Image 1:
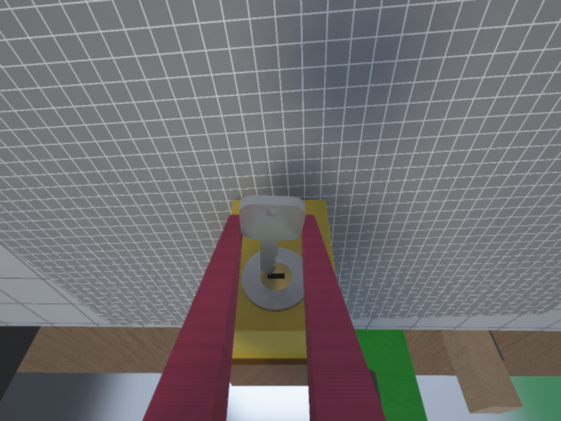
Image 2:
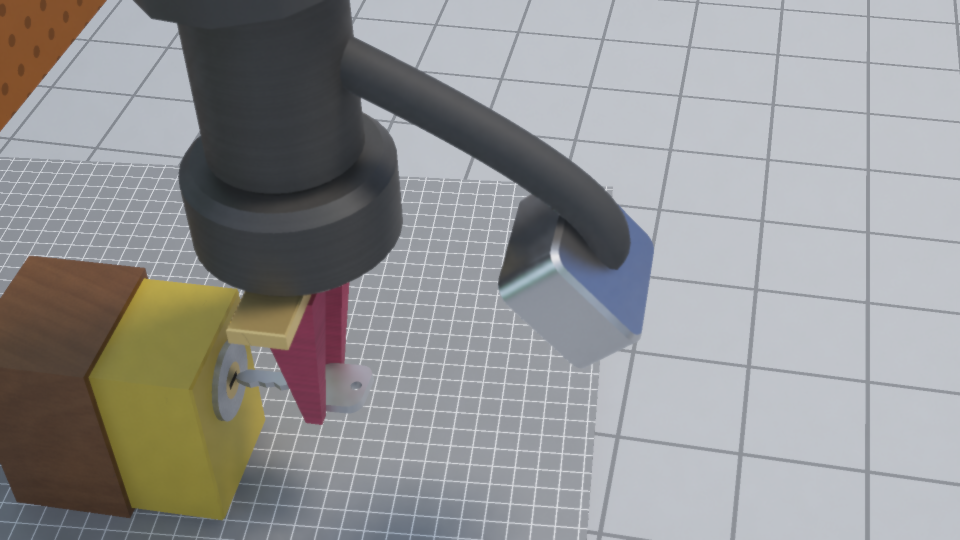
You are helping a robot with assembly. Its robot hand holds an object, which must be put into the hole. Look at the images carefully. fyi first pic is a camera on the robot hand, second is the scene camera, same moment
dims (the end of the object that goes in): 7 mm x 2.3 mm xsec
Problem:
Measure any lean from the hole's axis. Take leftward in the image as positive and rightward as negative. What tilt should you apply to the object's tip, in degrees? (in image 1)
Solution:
-3°

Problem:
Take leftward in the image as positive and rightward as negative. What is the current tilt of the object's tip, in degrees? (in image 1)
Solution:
3°

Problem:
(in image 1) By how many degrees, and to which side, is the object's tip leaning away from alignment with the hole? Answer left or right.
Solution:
3 degrees, left

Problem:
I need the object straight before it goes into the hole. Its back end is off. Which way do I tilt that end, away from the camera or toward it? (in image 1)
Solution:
Away from the camera.

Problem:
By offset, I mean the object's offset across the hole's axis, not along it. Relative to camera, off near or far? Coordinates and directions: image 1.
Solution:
Far

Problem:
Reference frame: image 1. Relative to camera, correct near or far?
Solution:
Near

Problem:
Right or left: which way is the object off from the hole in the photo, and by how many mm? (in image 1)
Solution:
Left, 2.9 mm

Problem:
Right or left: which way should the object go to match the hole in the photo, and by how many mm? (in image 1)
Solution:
Right, 2.9 mm
